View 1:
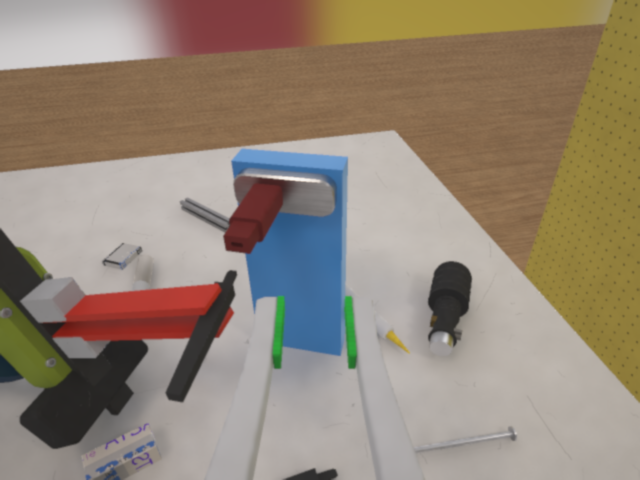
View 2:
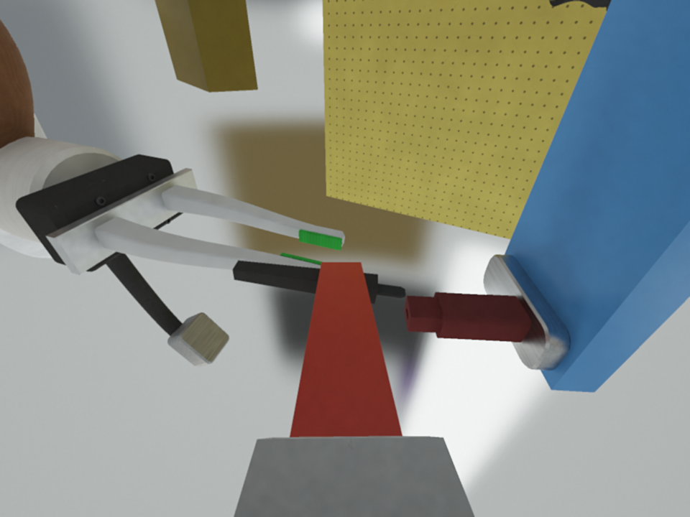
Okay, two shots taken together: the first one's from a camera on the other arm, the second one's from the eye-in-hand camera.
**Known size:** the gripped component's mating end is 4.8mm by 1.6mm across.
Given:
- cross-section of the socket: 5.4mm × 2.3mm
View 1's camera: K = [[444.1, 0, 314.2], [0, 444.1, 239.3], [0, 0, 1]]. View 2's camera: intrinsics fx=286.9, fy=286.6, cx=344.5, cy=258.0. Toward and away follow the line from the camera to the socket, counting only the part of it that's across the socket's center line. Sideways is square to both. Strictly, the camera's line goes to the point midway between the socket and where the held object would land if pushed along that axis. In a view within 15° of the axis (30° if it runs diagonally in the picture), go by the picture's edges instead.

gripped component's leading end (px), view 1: [233, 271]
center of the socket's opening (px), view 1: [236, 244]
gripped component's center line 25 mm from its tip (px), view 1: [213, 314]
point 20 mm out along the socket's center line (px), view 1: [218, 274]
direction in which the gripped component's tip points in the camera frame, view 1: [0.19, -0.65, 0.73]
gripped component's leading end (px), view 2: [405, 292]
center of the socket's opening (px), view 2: [407, 313]
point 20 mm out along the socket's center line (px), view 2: [356, 310]
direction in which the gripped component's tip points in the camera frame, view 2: [0.99, 0.13, -0.01]
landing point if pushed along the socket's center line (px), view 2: [413, 293]
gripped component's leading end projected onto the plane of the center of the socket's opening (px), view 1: [235, 267]
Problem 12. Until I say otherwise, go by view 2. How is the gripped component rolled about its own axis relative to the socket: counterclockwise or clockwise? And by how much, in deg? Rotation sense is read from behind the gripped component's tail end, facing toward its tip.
Hard to tell from this view: somewhere between 18° clockwise and 10° counterclockwise. I'd look again from closer, or from another side.
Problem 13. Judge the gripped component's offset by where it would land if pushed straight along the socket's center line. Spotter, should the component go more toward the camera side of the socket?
No
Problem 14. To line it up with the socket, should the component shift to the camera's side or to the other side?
the other side
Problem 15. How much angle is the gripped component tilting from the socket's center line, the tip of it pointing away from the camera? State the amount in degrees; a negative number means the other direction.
2
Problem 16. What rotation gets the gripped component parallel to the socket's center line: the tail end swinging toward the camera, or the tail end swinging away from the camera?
away
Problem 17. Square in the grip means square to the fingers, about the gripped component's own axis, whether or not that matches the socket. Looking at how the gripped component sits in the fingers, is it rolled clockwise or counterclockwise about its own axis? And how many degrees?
Hard to tell from this view: probably between 34° clockwise and 5° clockwise. I'd look again from closer, or from another side.
